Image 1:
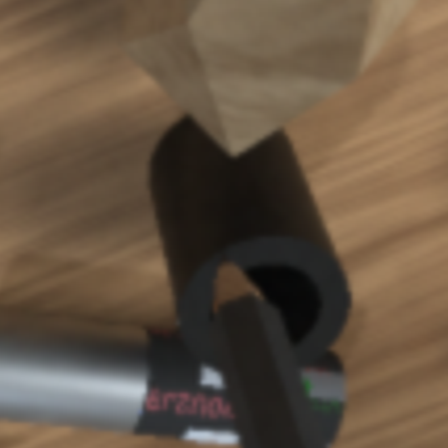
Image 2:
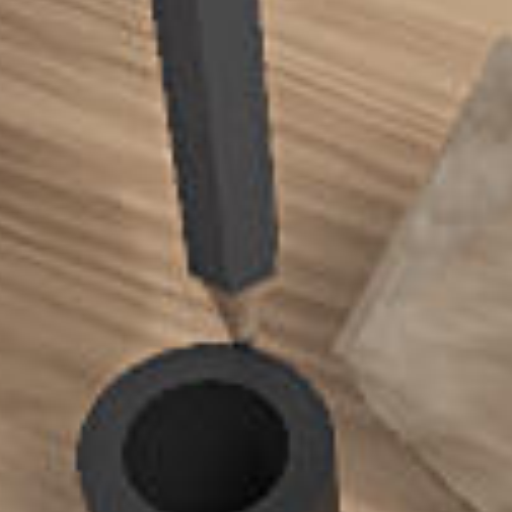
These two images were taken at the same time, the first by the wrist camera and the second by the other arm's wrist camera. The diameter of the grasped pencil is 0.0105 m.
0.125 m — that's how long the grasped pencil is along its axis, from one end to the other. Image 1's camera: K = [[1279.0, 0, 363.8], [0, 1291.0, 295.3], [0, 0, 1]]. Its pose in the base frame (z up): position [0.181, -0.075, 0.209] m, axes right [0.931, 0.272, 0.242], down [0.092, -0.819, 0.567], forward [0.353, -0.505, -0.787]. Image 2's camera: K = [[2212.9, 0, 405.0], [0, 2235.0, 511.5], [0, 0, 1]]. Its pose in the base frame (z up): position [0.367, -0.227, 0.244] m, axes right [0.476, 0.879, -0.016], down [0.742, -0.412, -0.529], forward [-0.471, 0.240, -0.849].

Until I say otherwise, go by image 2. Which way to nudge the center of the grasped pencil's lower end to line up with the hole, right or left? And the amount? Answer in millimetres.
6 mm left
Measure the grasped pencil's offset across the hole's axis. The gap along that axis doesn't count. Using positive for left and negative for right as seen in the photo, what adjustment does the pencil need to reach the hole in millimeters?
+6 mm
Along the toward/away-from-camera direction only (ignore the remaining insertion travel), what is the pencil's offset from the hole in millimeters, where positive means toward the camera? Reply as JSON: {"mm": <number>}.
{"mm": -12}
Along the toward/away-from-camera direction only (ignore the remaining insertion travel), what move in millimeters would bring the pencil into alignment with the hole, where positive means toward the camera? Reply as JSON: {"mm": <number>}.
{"mm": 12}
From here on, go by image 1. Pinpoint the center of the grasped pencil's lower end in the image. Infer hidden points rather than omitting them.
(222, 256)
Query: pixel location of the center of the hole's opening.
(266, 310)
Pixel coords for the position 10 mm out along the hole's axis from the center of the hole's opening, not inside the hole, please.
(278, 348)
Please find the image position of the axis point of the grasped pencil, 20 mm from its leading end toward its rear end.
(247, 333)
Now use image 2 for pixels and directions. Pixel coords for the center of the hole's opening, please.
(205, 448)
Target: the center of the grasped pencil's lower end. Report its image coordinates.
(244, 352)
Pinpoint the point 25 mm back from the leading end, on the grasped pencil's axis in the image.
(228, 208)
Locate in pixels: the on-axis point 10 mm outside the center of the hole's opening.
(197, 395)
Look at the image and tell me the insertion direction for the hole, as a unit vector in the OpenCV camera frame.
[0.02, 0.53, 0.85]
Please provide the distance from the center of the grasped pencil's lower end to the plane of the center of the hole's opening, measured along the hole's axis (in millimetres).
0
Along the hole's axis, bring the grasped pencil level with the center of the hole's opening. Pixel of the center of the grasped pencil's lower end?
(244, 352)
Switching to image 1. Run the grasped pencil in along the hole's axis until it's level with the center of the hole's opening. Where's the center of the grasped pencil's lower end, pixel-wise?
(222, 256)
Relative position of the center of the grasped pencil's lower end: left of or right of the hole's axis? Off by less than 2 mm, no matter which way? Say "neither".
Left
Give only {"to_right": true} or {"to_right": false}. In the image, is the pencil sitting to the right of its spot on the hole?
{"to_right": false}
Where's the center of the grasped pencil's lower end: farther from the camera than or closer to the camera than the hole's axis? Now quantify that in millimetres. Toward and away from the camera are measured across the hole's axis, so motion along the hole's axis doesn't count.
13 mm closer
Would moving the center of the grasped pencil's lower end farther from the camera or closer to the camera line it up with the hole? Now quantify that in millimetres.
13 mm farther
